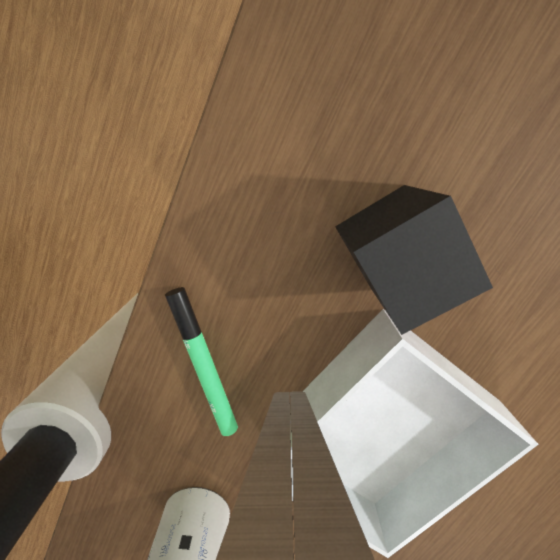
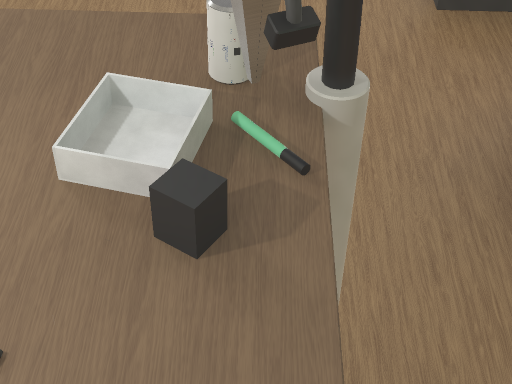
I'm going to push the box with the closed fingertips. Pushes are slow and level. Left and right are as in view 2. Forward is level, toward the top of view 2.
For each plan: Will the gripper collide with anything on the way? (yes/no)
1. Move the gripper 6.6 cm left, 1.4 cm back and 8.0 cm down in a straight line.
no
